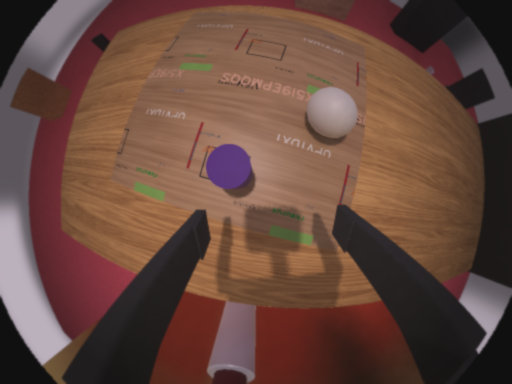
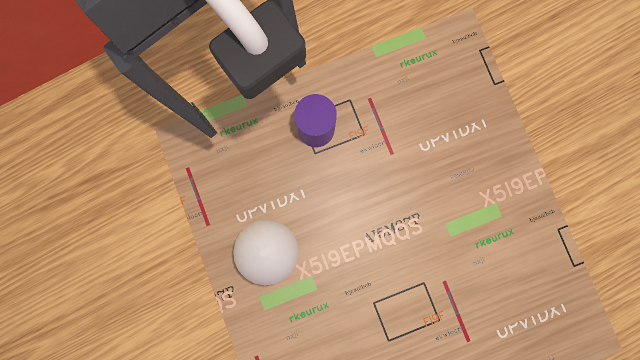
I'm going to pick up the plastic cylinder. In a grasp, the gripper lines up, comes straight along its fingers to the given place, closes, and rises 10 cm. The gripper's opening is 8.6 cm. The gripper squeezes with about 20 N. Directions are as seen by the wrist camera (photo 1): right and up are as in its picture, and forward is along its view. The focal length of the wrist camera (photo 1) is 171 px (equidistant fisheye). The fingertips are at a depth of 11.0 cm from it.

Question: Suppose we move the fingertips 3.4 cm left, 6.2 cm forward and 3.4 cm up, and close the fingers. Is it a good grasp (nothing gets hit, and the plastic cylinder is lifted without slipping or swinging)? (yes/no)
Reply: yes

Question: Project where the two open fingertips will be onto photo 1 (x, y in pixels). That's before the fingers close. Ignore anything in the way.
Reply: [193, 180] and [275, 177]

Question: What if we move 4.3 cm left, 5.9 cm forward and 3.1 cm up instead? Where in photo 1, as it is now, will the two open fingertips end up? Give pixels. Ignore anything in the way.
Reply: [184, 183] and [267, 180]

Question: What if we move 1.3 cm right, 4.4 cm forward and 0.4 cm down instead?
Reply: [235, 220] and [326, 216]
